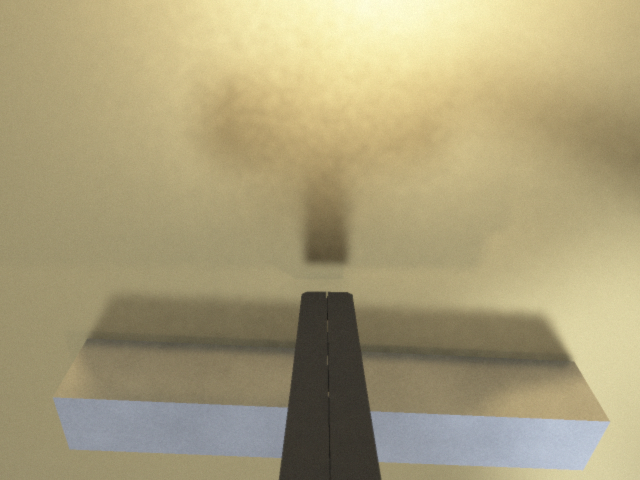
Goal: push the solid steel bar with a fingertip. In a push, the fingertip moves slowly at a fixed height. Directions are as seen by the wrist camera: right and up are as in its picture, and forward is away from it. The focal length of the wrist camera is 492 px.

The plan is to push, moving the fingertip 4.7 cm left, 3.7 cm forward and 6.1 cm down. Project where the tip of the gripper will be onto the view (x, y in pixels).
(191, 459)

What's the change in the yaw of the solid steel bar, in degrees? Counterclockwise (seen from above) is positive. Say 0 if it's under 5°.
29
